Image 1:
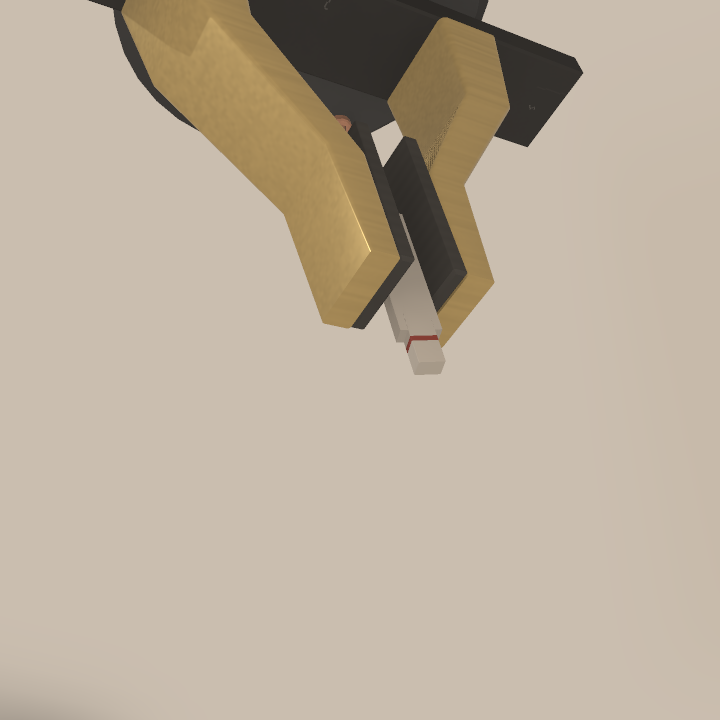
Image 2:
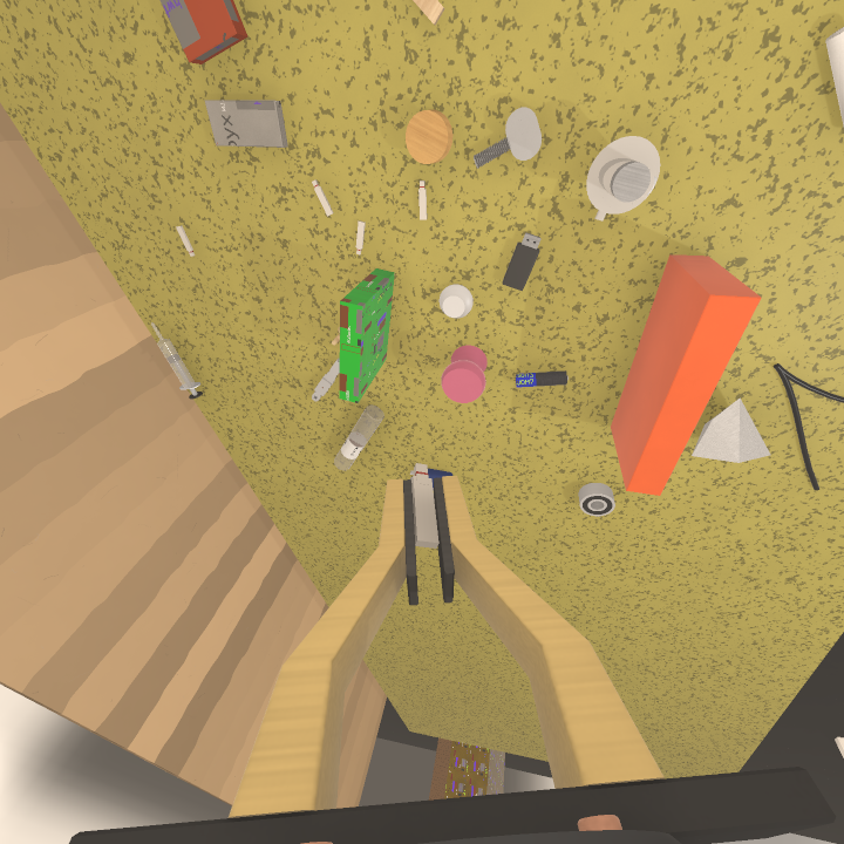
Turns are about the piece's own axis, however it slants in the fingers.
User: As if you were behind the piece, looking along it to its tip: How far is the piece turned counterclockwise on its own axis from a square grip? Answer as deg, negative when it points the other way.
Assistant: -18

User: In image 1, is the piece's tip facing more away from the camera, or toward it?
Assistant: Toward

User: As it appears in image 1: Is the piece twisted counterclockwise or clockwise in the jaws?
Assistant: Counterclockwise

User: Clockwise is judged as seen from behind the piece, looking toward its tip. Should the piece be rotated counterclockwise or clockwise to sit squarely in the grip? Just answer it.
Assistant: Counterclockwise
